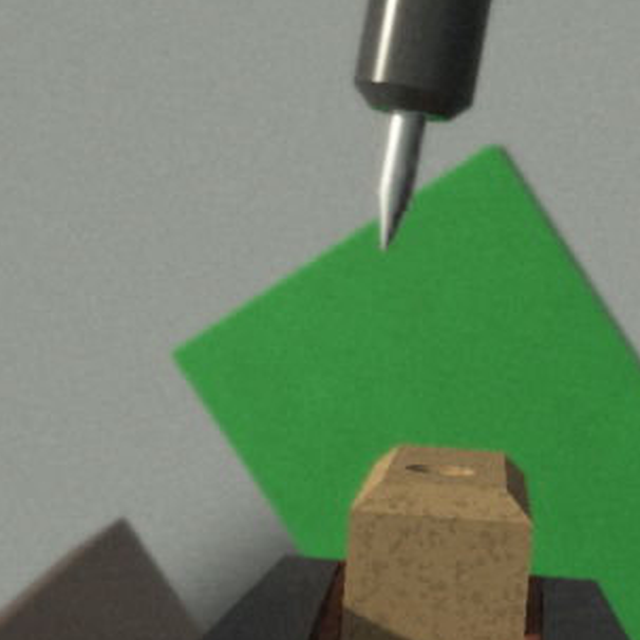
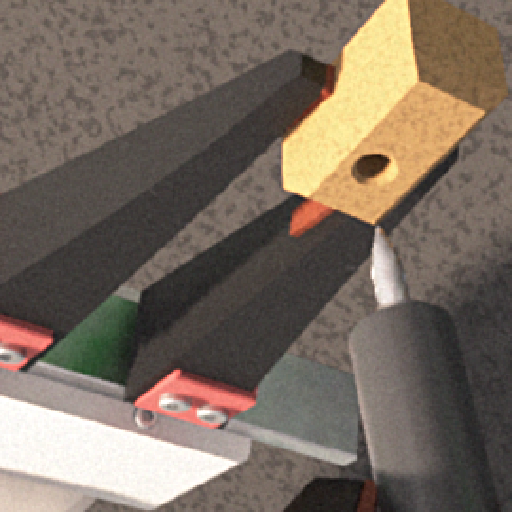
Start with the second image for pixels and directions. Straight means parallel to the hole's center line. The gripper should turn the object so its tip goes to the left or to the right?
So the tip goes to the right.
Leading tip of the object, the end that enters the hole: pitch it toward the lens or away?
Away
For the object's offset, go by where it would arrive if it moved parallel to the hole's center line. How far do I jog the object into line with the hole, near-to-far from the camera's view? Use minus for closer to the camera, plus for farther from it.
+12 mm
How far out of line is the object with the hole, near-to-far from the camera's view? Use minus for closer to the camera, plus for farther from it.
-12 mm
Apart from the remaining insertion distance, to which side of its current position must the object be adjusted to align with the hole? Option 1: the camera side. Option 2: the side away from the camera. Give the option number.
2
